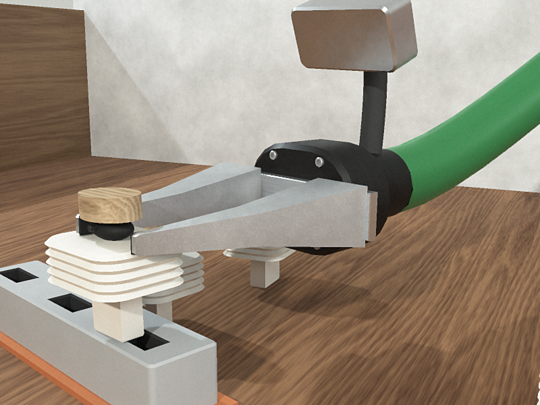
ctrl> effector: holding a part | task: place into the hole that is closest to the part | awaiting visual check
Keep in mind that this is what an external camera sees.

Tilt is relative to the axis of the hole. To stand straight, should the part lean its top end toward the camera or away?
toward
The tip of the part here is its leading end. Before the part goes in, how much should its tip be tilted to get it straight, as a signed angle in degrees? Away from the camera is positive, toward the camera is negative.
+2°
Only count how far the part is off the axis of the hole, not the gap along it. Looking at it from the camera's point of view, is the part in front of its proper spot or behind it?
behind
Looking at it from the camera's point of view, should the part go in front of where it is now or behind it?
front
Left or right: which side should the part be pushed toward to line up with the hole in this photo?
right
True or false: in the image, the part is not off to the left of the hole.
False
